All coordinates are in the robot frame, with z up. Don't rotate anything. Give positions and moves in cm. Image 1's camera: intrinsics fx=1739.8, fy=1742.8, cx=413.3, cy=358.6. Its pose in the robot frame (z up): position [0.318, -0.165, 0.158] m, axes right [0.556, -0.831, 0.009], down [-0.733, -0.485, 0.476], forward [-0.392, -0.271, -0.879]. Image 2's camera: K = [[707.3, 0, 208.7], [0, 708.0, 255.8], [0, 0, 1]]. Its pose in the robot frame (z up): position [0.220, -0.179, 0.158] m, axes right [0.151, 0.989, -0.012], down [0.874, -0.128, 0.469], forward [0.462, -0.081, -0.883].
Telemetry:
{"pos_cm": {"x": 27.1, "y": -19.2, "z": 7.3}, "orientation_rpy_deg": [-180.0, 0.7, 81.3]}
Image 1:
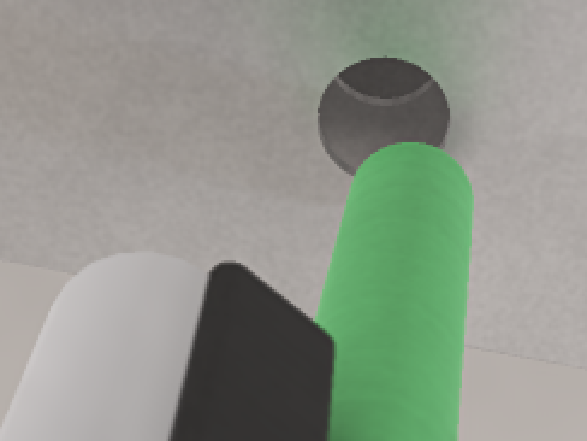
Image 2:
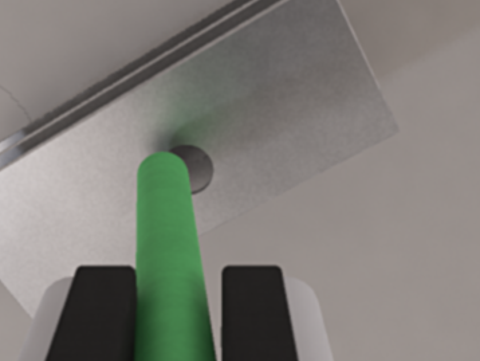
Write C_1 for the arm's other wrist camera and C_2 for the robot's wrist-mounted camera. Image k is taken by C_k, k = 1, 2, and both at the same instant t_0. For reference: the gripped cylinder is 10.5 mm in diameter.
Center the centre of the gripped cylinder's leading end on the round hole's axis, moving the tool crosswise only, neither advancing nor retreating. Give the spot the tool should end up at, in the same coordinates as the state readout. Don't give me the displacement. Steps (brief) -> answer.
Now at {"x": 27.1, "y": -19.2, "z": 7.3}
Move by {"x": 0.2, "y": 0.4, "z": 0.0}
x: 27.1 + 0.2 = 27.3
y: -19.2 + 0.4 = -18.8
z: 7.3 + 0.0 = 7.3
Answer: {"x": 27.3, "y": -18.8, "z": 7.3}
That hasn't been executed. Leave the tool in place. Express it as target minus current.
{"x": 0.0, "y": 0.0, "z": 0.0}
